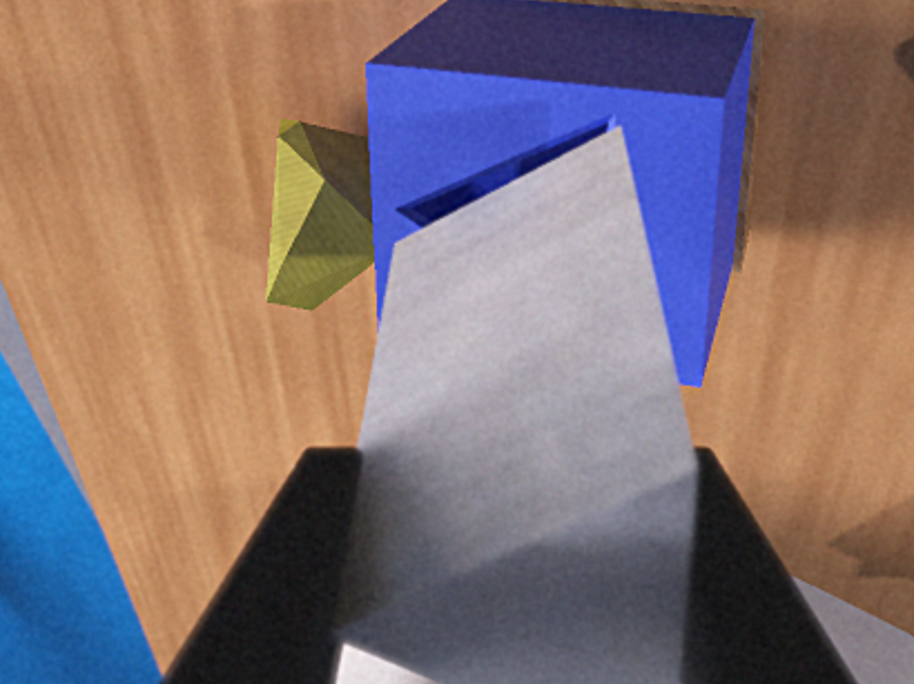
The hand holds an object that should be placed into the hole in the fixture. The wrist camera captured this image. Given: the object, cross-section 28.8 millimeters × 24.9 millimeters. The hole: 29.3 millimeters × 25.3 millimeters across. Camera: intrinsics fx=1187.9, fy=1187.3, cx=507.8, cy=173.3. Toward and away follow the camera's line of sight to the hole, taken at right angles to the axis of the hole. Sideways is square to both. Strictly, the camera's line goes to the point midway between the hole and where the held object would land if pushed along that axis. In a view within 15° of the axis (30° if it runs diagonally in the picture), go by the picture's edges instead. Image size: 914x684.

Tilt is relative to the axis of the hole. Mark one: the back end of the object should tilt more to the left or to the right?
left
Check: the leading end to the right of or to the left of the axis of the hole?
right
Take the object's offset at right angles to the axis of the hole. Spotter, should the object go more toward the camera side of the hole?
No
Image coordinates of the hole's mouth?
[535, 227]
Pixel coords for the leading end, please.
[542, 243]
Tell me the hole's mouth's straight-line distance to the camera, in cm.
14.8 cm
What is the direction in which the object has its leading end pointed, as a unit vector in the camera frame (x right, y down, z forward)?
[0.00, -0.42, 0.91]
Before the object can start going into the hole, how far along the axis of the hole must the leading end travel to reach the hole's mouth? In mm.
12.4 mm
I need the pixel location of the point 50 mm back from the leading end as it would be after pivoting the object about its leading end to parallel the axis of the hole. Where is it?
[371, 529]
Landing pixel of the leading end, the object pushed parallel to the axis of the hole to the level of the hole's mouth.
[568, 199]
